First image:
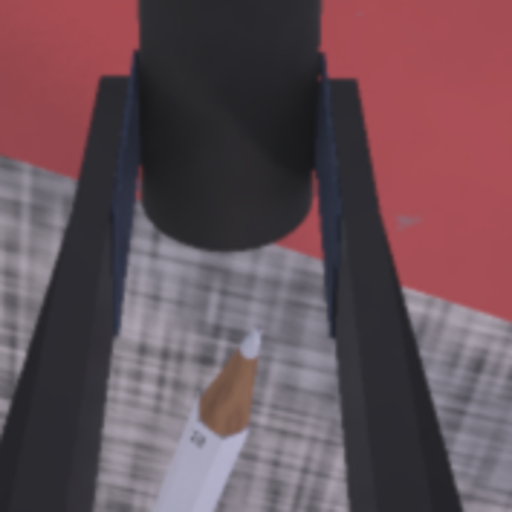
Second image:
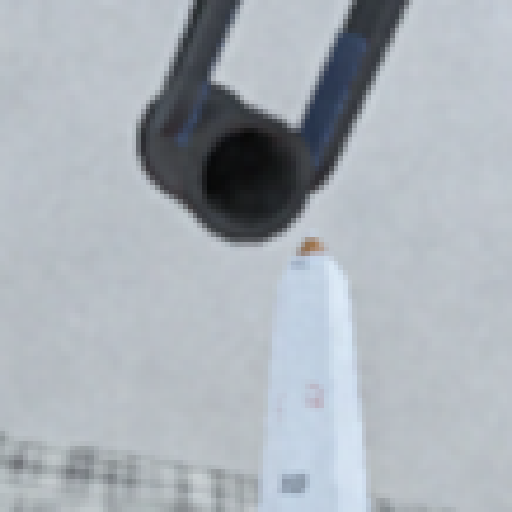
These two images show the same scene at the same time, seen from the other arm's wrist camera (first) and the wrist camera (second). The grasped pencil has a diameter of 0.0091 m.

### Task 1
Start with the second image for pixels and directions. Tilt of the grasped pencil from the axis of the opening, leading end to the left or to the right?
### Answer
right
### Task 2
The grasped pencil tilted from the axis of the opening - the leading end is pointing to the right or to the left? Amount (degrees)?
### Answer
17 degrees right
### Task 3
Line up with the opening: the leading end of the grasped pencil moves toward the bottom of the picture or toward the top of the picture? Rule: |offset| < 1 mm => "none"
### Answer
up
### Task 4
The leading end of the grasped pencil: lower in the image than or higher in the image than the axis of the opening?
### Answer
lower
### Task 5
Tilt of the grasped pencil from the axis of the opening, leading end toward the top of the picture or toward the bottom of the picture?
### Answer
up
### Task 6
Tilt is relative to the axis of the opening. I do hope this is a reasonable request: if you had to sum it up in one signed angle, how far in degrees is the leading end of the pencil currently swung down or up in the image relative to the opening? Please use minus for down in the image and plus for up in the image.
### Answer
+5°
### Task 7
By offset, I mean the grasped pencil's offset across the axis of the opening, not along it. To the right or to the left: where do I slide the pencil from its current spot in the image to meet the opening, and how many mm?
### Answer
To the left, 3 mm
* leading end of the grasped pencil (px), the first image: [258, 328]
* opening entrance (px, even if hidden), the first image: [227, 195]
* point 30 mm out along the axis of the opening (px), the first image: [223, 372]
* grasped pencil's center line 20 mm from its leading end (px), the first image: [224, 409]
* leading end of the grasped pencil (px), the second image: [311, 235]
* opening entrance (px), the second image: [250, 179]
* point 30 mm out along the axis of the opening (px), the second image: [300, 214]
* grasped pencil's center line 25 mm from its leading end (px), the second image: [312, 297]
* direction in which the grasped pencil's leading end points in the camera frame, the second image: [0.00, -0.31, 0.95]
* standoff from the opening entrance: 25 mm
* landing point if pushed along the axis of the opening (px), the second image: [269, 203]
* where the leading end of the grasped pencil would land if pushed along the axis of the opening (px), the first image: [262, 182]
